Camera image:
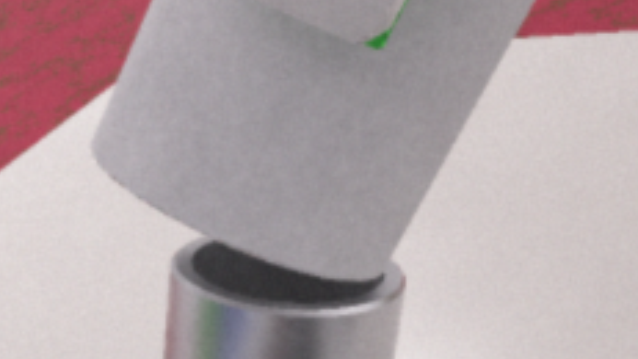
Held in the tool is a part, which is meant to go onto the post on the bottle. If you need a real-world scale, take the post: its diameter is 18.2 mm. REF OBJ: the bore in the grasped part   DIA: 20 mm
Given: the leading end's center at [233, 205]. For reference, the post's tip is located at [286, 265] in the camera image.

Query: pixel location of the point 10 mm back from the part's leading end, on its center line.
[291, 89]
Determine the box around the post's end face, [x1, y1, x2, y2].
[170, 226, 406, 311]
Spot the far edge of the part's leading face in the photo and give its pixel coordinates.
[235, 171]
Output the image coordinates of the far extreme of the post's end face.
[288, 226]
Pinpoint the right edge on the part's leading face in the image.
[381, 269]
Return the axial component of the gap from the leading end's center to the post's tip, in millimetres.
4.5
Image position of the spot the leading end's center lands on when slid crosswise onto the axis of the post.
[292, 213]
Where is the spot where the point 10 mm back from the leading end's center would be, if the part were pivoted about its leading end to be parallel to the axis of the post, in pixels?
[245, 82]
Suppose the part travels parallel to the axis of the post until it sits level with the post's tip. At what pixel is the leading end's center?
[228, 258]
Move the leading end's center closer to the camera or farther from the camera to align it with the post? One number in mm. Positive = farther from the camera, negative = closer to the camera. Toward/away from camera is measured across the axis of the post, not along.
-0.7
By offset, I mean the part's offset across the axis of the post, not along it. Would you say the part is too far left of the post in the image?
Yes
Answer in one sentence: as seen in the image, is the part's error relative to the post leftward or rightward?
Its error is leftward.
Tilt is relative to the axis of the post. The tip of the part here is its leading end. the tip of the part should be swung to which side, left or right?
right
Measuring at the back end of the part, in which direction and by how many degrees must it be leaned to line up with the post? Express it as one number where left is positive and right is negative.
+20°
